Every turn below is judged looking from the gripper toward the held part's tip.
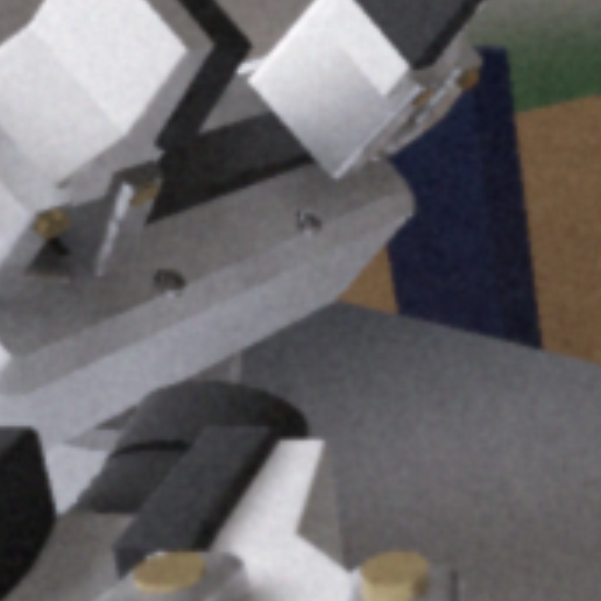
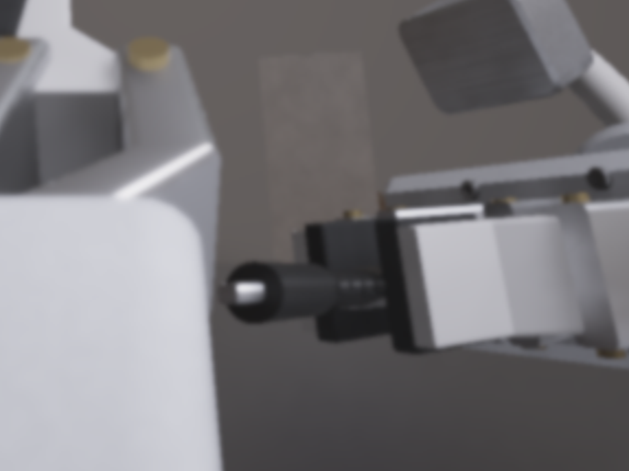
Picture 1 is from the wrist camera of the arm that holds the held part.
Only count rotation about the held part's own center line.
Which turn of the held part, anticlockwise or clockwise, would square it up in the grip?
anticlockwise
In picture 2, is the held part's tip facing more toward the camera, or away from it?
toward
